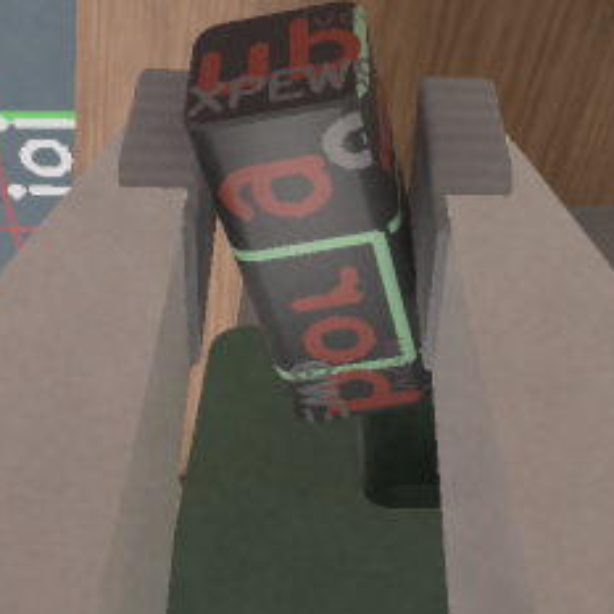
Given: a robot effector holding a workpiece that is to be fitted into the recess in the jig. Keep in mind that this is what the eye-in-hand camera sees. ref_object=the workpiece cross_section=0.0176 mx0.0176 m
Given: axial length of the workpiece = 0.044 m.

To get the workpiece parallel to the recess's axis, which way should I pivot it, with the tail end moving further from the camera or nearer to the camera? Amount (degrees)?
2° further

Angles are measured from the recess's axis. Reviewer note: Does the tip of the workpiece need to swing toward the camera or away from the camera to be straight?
The tip needs to swing 2° toward the camera.

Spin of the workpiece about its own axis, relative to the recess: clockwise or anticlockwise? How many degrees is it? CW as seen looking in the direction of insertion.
4° anticlockwise

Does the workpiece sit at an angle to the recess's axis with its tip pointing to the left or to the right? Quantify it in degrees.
9° right

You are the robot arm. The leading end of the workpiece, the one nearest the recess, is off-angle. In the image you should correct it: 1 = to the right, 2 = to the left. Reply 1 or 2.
2

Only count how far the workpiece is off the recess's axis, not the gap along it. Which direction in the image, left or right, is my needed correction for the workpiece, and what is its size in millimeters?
Right, 9 mm

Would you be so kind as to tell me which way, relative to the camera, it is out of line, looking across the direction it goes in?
Toward the camera

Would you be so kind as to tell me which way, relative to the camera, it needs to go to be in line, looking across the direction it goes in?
Away from the camera
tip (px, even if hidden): [365, 356]
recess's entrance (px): [437, 439]
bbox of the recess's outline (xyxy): [356, 380, 522, 505]
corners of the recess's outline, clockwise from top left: [362, 380], [511, 380], [522, 505], [356, 505]
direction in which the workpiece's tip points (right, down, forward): [0.19, 0.75, 0.63]
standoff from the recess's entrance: 21 mm
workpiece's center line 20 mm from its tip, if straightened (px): [357, 229]
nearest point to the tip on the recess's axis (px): [437, 329]
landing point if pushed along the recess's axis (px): [371, 466]
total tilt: 9°
